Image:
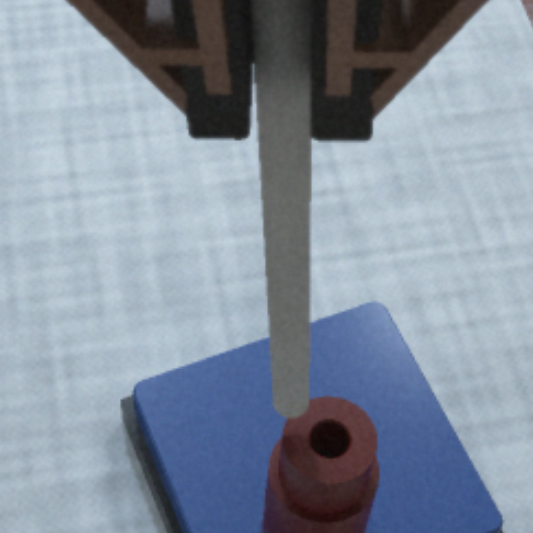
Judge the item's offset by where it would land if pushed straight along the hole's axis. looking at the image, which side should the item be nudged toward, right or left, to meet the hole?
right

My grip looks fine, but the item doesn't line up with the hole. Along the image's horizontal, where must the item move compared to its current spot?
To the right of it.

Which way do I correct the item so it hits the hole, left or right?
right

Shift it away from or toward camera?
Toward

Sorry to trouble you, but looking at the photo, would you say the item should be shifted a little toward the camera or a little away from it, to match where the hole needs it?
toward

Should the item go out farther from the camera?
No

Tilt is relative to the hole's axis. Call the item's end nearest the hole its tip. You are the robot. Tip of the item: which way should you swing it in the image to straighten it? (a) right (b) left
b

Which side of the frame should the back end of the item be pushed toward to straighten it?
Right

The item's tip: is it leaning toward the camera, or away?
away

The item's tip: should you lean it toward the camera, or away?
toward
